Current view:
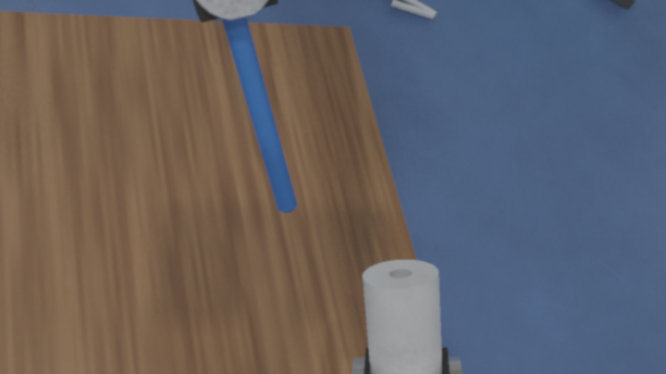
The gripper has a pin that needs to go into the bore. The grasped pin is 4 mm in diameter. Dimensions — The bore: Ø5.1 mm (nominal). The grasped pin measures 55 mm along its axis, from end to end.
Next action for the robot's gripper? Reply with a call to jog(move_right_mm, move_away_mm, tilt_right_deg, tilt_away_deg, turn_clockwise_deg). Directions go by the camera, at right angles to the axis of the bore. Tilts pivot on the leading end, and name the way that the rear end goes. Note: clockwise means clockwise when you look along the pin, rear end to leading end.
jog(22.1, 5.4, 6, 14, 0)

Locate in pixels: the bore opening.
(400, 273)

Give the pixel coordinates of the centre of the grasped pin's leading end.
(288, 209)

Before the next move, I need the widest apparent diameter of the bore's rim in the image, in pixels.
23 px

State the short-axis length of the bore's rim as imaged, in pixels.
9 px

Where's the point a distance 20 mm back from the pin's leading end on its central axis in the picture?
(261, 115)

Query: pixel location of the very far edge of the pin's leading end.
(288, 206)

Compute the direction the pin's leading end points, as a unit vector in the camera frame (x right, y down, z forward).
[0.16, 0.81, 0.57]

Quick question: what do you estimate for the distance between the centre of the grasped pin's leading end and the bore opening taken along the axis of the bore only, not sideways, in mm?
18 mm

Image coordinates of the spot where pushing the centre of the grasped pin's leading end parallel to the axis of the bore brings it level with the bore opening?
(298, 292)

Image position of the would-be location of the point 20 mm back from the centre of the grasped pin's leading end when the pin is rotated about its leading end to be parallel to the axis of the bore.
(275, 107)
